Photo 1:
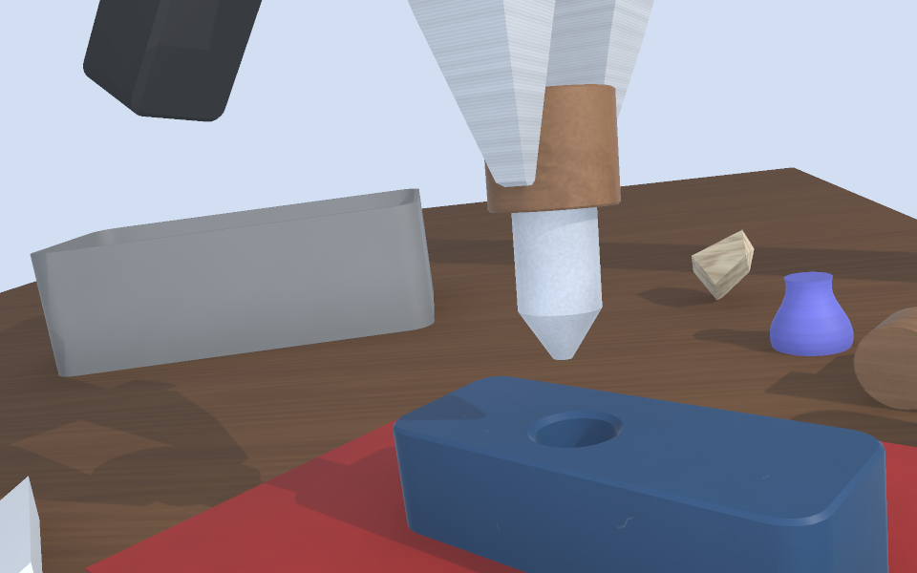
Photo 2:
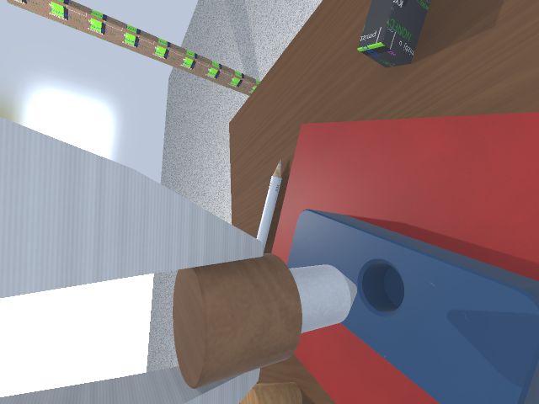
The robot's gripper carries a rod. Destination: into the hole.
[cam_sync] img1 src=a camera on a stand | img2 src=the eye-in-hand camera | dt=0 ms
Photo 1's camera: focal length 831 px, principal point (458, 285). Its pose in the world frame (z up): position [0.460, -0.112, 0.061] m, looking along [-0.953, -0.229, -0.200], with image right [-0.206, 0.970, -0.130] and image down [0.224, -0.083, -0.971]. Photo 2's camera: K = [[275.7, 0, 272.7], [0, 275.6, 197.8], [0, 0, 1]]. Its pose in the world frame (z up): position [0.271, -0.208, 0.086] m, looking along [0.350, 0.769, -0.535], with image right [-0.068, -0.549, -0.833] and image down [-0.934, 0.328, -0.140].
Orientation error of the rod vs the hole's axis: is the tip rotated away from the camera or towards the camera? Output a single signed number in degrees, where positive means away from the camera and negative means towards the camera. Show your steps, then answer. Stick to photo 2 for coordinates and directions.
If it were straight, the rod would be seen about 41° from end-on
It's seen about 44° from end-on
Its back end leans 44 - 41 = 3° away from the camera, so its tip points towards the camera
Answer: -3
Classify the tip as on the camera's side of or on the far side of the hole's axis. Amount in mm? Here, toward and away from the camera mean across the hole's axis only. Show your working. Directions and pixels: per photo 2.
Photo 2: tip at (352, 288), hole at (379, 286)
Photo 1: tip at (562, 357), hole at (574, 428)
Let g be the gap along the axis, d the offset away from photo 2's camera, and s the offset downward in photo 2
s ≈ 0.2 mm
In photo 2 it looks 9.6 mm out along the axis: 0.59 g + 0.81 d = 9.6
In photo 1 it looks 16.5 mm out along the axis: 0.93 g - 0.06 d + 0.37 s = 16.5
Solving: g = 17.6 mm, d = -1.0 mm
Answer: Camera's side, 1.0 mm
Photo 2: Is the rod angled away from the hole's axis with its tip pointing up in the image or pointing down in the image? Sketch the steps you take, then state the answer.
Tip at (352, 288)
50 mm back along its center line: (226, 312)
If it were straight, that would be at (228, 295)
The difference has a component of 16.8 px down in the image
At about 3.89 px/mm, that's 16.8 / 3.89 = 4.3 mm
Its back end leans asin(4.3 / 50) = 5° that way, so its tip points up in the image
Answer: Up
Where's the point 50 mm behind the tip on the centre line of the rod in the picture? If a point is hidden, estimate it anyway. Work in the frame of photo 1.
(550, 142)
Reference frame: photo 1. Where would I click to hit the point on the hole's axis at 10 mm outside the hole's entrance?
(570, 388)
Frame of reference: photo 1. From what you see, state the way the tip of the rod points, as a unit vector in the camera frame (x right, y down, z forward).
[0.07, 0.99, 0.13]
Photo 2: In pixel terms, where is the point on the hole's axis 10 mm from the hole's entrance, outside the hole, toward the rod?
(363, 287)
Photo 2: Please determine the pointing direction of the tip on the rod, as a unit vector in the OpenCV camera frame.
[0.85, 0.05, 0.53]
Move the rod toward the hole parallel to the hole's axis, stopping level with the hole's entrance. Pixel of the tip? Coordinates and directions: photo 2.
(381, 287)
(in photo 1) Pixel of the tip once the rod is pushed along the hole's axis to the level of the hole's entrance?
(570, 428)
